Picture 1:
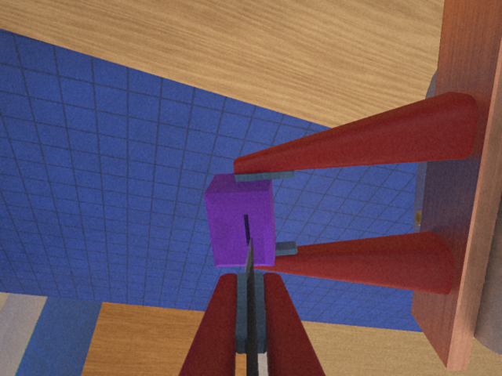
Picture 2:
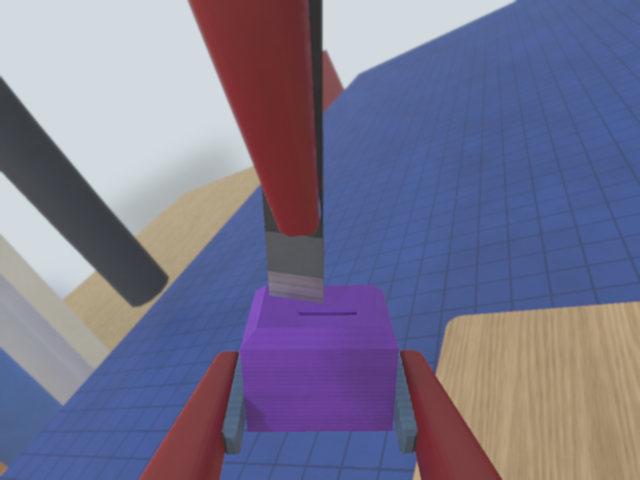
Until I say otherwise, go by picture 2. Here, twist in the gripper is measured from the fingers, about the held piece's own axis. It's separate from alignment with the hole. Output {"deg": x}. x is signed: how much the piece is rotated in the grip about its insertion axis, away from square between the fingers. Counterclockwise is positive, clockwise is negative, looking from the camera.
{"deg": -11}
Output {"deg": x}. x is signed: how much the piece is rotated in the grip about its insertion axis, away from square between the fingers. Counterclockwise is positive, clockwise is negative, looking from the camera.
{"deg": -11}
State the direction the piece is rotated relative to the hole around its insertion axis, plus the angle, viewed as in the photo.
clockwise, 15°
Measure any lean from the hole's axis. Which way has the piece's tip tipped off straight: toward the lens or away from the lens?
Away from the lens, by 7°.
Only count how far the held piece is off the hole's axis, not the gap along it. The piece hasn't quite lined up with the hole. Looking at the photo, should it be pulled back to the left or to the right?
It should be pulled back to the right.
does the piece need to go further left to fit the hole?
no
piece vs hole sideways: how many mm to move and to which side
4.3 mm, right
